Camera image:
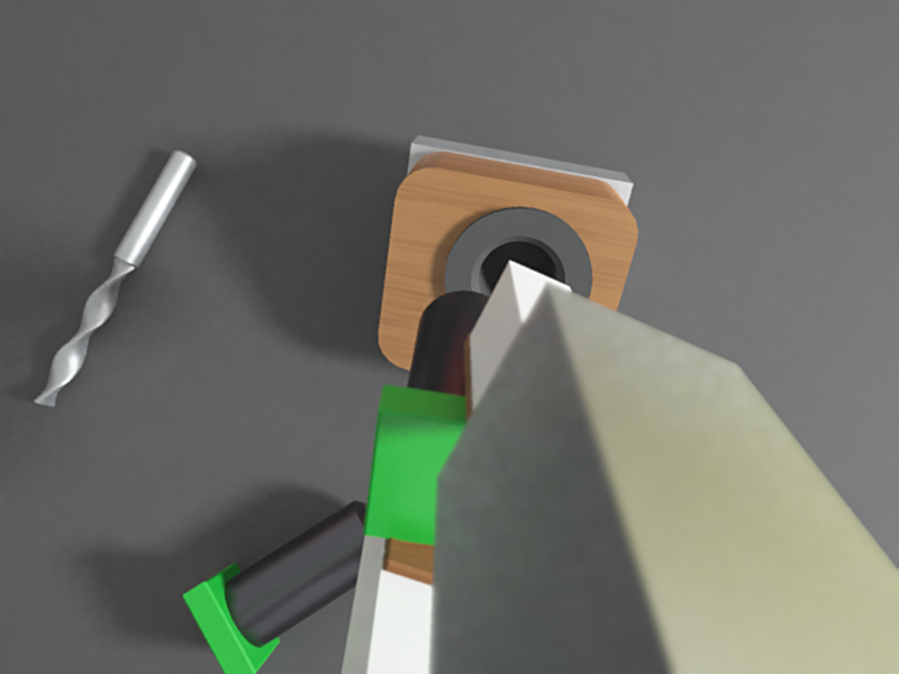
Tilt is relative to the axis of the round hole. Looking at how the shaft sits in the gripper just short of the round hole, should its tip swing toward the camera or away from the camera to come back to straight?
Its tip should swing 6.0° away from the camera.

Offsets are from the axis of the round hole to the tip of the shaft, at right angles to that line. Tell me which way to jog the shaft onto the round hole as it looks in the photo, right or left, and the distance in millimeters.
Right, 11.3 millimeters

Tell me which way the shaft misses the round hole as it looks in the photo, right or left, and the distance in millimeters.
Left, 11.3 millimeters

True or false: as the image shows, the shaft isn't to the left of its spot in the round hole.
False

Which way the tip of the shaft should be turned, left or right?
It should be turned to the right.

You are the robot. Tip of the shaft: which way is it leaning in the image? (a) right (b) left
b

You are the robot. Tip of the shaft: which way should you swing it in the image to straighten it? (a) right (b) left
a
